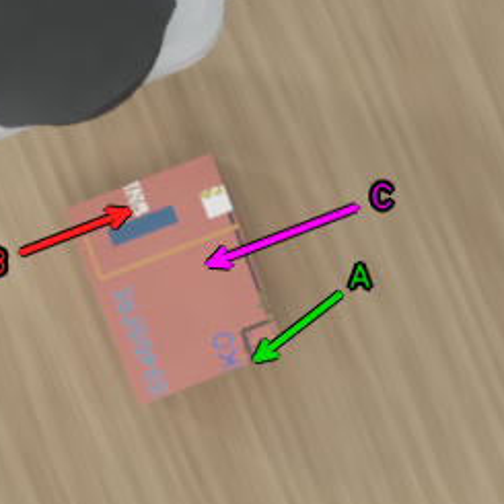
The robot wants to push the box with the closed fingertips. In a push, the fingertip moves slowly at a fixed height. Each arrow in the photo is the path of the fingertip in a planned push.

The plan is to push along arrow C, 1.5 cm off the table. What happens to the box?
It slides along with almost no turn.
